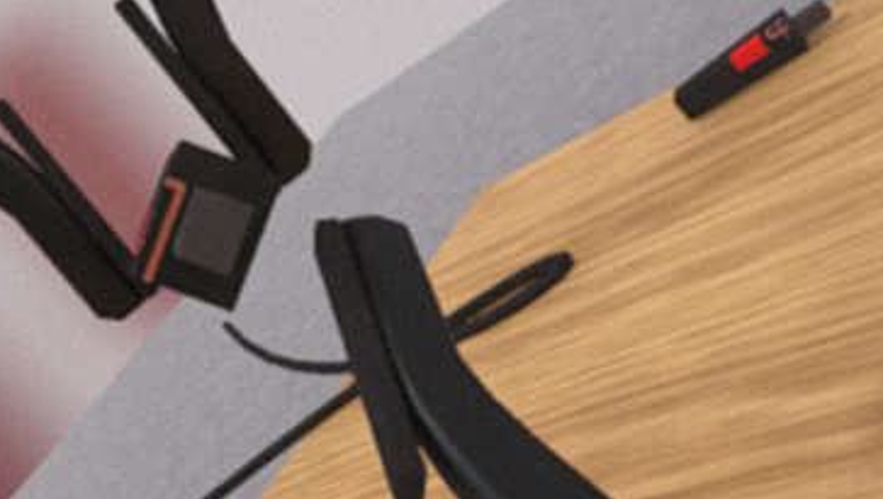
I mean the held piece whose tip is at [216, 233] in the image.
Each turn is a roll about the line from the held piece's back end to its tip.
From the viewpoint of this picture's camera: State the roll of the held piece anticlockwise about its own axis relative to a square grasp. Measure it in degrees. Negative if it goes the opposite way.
30.3
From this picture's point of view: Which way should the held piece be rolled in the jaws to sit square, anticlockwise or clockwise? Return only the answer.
clockwise
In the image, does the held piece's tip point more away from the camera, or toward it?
toward
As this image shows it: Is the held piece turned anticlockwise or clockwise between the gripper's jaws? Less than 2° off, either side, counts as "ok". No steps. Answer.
anticlockwise
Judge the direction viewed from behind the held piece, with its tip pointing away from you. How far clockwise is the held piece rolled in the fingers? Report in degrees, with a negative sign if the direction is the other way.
30.3
